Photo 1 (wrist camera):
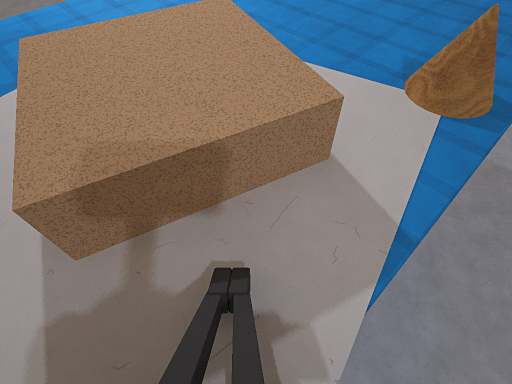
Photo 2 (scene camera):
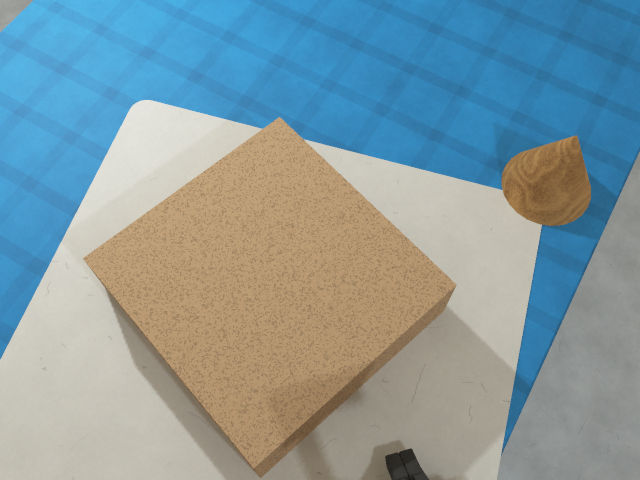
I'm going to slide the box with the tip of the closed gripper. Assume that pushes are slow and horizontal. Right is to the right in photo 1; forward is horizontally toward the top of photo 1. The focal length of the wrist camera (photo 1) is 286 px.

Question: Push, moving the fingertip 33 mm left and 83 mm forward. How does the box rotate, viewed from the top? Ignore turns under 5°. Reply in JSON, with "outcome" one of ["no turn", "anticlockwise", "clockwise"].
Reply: {"outcome": "no turn"}
